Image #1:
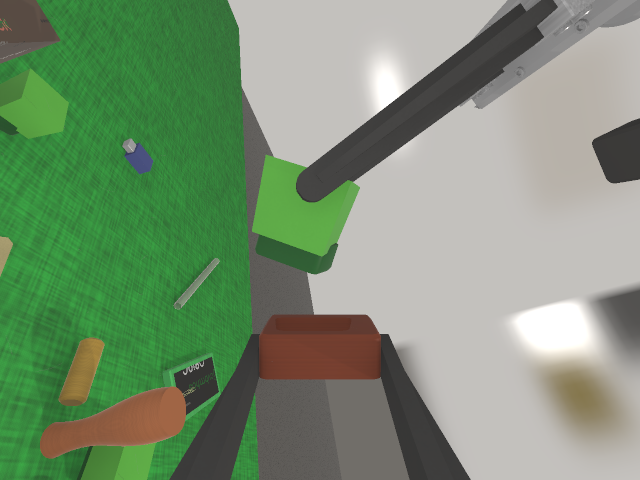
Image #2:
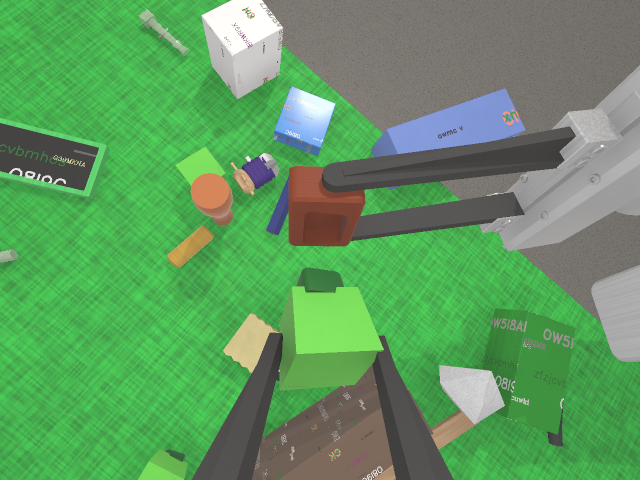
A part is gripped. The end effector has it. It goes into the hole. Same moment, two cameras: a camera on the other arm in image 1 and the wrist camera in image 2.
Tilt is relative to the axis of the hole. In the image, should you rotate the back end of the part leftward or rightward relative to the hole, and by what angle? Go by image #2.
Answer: Leftward, 8.2°
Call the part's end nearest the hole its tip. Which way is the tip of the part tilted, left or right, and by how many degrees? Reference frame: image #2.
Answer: Left, 8.2 degrees
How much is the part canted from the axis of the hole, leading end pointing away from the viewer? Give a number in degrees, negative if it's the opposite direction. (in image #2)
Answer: 17.0
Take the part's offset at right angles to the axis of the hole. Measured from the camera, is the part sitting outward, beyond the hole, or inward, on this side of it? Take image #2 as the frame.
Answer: Outward
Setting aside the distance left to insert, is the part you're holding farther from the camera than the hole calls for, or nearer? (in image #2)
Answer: Farther
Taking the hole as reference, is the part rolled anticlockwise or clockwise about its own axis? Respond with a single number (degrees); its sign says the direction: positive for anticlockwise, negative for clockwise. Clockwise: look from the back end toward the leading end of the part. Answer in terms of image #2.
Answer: -11.6
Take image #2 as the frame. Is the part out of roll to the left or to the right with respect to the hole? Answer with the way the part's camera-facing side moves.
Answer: Right
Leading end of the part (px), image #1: [290, 260]
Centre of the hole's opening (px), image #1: [313, 323]
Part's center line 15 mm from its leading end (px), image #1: [301, 226]
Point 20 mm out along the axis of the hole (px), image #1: [313, 274]
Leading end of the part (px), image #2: [314, 288]
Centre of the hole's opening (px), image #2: [323, 229]
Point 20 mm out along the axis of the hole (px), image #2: [325, 271]
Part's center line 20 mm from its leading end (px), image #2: [321, 329]
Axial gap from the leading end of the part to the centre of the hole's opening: 25.1 mm
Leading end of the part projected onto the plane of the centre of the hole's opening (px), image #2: [313, 238]
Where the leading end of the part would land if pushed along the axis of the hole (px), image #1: [290, 320]
